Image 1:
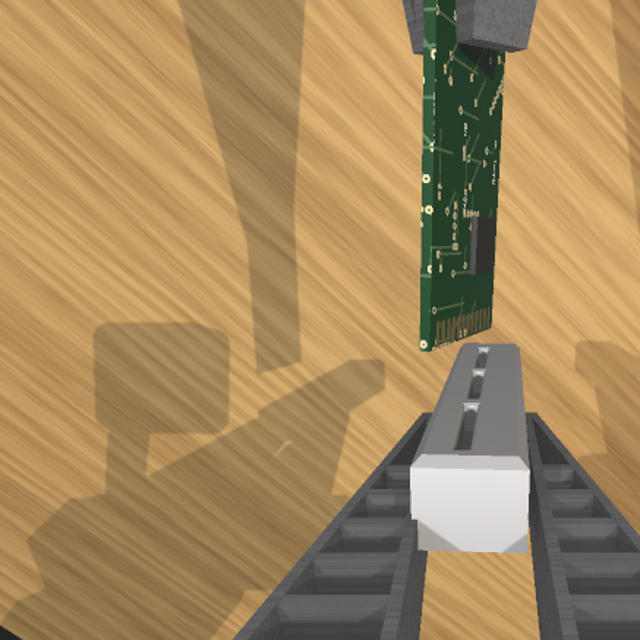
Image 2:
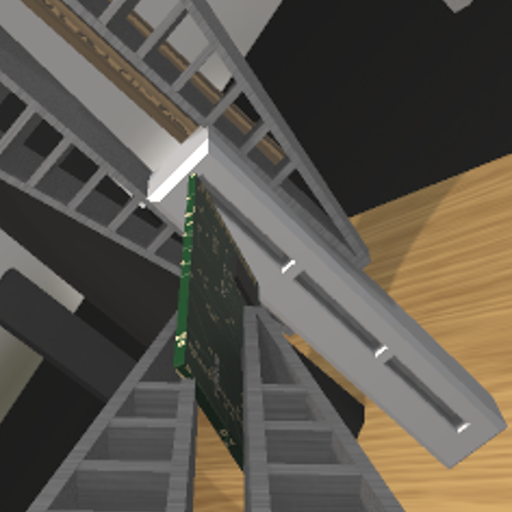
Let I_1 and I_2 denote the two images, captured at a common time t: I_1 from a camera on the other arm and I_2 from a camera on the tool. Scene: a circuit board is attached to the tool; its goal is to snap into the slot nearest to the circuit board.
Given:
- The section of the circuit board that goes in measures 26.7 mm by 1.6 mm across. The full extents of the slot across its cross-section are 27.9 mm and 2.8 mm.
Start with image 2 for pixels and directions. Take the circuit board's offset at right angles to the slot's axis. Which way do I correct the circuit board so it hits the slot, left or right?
right
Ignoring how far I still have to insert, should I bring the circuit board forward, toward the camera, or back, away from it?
I should bring it back.
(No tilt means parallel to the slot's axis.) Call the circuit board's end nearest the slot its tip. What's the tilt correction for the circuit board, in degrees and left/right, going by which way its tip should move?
2° left
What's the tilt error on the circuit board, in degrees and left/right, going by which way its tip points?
2° right
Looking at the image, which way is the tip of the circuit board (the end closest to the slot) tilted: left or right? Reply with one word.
right
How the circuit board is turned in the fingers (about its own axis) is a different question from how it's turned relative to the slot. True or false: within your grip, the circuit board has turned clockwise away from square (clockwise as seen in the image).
False
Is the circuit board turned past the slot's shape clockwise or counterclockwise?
clockwise
